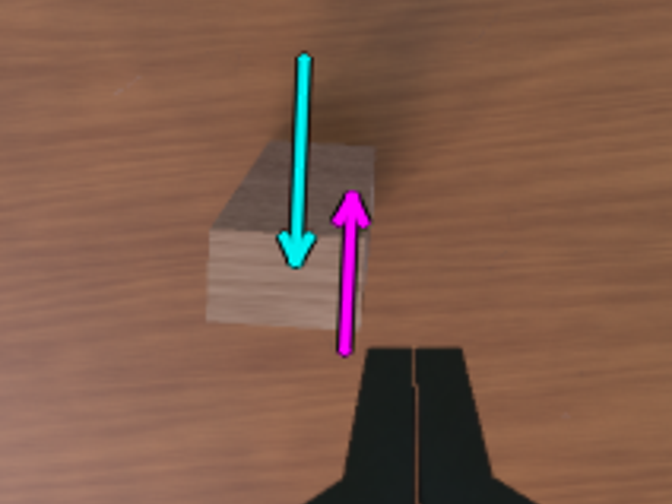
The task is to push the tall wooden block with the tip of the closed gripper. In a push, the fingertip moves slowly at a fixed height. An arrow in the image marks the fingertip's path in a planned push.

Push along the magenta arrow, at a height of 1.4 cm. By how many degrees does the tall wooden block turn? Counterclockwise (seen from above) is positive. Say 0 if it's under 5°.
22
